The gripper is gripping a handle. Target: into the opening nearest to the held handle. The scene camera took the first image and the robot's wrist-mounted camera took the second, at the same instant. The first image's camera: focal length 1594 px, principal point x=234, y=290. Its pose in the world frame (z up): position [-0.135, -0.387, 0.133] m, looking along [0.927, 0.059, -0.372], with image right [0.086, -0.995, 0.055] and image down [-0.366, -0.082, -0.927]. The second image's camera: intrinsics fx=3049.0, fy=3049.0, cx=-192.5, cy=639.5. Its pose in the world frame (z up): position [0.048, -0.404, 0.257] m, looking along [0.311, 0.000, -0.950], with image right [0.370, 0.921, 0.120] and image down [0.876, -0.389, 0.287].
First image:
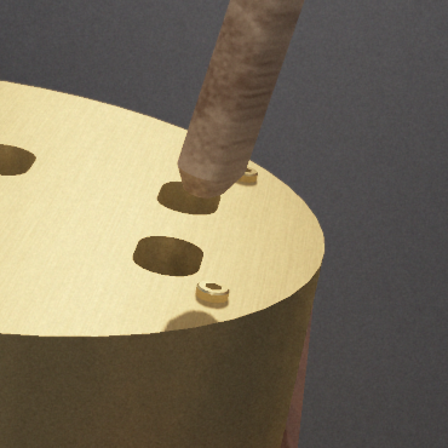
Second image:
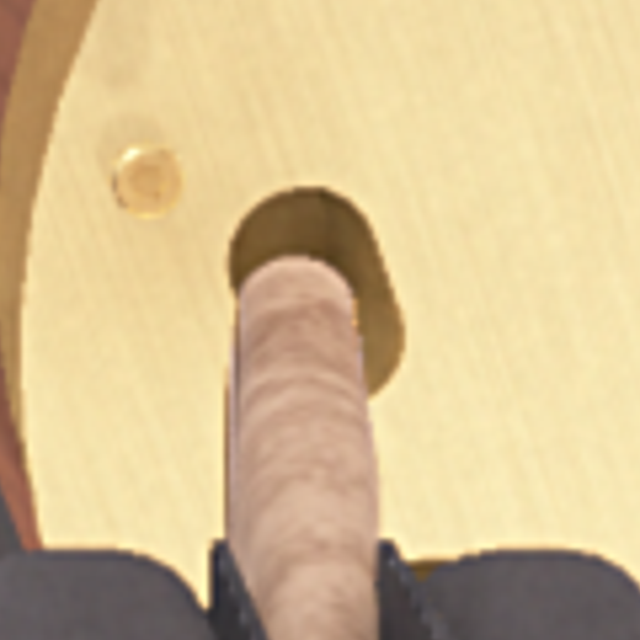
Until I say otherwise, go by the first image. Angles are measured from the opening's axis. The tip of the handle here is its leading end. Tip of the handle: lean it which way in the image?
Right

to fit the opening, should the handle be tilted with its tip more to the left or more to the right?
right

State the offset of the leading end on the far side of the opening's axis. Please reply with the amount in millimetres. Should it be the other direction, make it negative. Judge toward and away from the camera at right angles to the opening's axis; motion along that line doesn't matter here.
-1.7

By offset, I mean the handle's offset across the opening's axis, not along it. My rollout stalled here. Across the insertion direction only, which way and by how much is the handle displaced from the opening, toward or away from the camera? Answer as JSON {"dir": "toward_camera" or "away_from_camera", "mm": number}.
{"dir": "toward_camera", "mm": 1.7}

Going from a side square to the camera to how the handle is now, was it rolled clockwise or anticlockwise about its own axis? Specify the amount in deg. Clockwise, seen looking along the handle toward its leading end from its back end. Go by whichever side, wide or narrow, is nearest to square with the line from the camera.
26° clockwise

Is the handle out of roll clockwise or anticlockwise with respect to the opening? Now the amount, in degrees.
26° clockwise

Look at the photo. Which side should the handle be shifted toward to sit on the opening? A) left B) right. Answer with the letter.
A

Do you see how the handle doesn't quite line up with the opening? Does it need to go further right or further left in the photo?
It needs to go further left.

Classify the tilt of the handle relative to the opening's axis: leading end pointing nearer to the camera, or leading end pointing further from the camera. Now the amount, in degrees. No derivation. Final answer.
1° further
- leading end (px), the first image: x=204, y=189
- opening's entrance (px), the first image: x=168, y=255
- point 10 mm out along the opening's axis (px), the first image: x=178, y=199
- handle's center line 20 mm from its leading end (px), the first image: x=242, y=75
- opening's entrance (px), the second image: x=316, y=301
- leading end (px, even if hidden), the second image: x=287, y=344
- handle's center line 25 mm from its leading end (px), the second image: x=295, y=456
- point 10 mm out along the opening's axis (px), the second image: x=338, y=333
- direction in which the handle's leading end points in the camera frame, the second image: [0.12, -0.37, 0.92]
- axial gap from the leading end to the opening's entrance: 13.0 mm
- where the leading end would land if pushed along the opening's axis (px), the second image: x=261, y=301
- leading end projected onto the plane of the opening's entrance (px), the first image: x=190, y=263

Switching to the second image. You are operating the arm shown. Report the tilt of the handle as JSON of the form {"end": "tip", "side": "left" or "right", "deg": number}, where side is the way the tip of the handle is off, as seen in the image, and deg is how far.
{"end": "tip", "side": "right", "deg": 7}
